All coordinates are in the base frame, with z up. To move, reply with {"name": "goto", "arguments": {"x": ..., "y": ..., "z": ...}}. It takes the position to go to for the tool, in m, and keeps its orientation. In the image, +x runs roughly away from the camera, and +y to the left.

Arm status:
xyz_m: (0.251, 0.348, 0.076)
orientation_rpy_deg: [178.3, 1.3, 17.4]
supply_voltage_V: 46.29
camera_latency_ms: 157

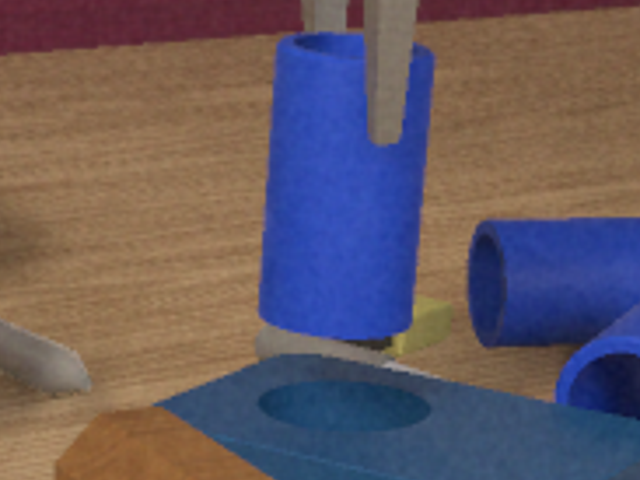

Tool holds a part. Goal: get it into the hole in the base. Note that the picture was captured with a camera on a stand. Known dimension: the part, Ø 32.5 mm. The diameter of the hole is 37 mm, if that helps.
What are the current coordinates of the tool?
(0.251, 0.348, 0.076)
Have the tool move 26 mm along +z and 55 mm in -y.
{"name": "goto", "arguments": {"x": 0.251, "y": 0.293, "z": 0.102}}
